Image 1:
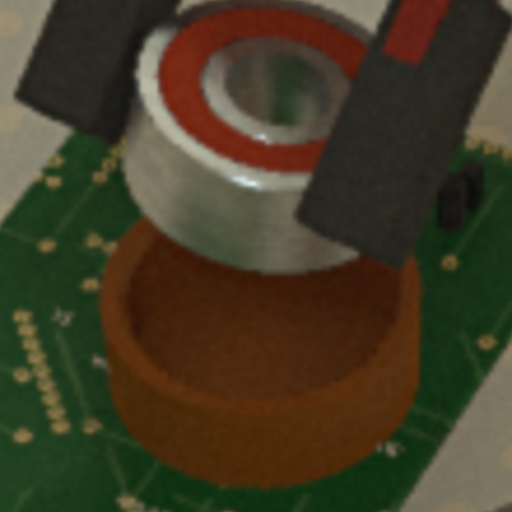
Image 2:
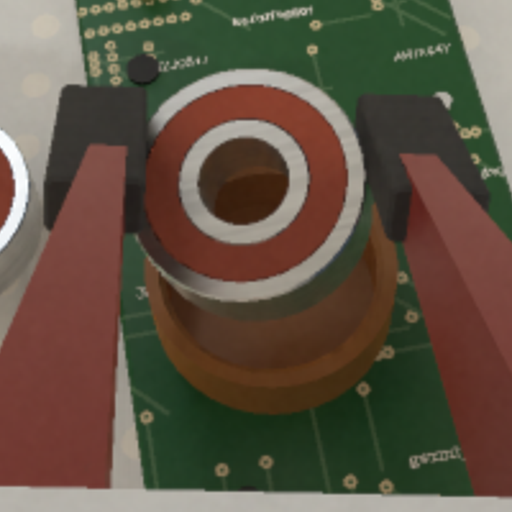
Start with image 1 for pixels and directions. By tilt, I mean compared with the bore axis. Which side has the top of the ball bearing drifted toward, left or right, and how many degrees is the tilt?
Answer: Right, 10.8°
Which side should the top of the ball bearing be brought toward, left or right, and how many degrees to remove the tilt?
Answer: Left, 10.8°
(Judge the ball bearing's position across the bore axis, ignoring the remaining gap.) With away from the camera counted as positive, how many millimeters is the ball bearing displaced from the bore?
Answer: -1 mm
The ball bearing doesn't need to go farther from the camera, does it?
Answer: Yes, it does.
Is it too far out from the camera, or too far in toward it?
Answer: Too far in toward the camera, 1 mm.
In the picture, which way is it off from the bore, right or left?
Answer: right
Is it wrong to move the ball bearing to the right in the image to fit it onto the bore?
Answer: Yes
